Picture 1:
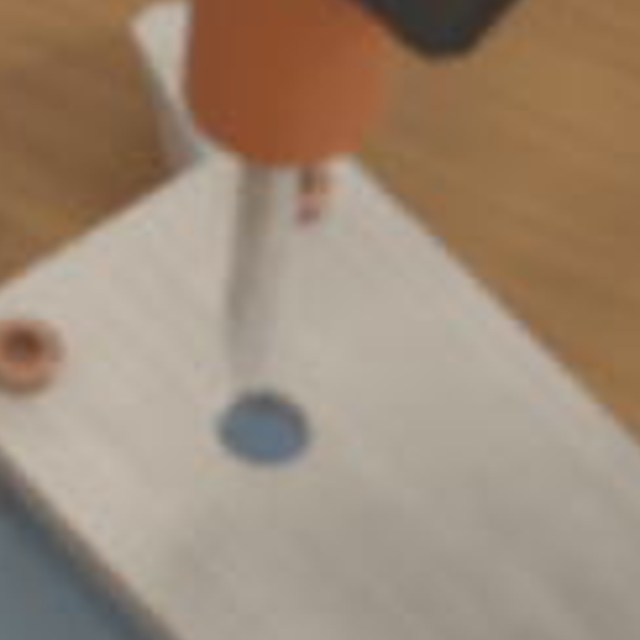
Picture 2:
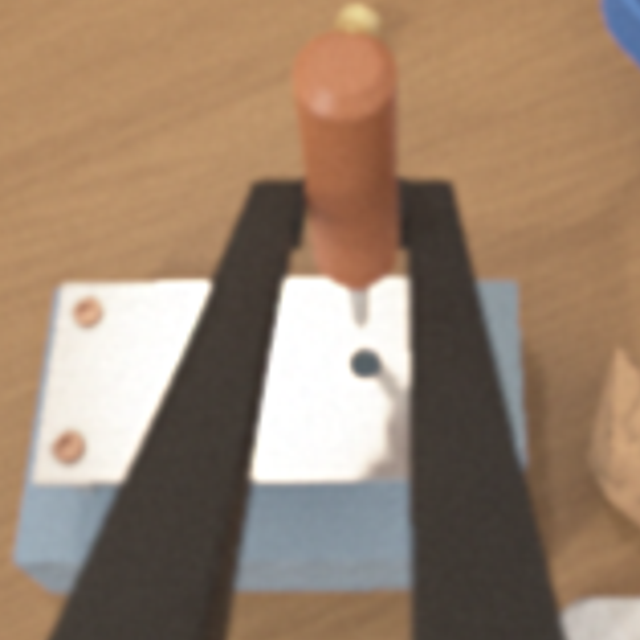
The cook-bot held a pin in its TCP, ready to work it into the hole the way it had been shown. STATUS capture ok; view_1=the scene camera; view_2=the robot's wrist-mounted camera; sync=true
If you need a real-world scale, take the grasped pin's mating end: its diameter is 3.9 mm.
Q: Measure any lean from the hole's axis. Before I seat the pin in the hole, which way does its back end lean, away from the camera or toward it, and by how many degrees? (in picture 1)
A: Away from the camera, by 2 degrees.
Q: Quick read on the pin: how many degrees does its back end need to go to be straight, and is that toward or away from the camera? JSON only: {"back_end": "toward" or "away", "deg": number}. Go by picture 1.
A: {"back_end": "toward", "deg": 2}
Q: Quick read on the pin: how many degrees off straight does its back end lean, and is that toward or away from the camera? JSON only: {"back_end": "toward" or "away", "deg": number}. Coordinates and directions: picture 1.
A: {"back_end": "away", "deg": 2}
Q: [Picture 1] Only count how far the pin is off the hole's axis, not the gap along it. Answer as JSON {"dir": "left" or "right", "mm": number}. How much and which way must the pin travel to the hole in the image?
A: {"dir": "right", "mm": 1.9}
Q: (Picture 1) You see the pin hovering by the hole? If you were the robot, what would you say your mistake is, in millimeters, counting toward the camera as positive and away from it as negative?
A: +2.5 mm
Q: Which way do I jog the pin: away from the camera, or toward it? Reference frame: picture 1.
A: away
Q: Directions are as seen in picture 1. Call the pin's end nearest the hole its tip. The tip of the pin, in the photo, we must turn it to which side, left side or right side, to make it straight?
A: left
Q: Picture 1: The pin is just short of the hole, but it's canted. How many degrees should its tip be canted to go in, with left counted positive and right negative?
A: +2°
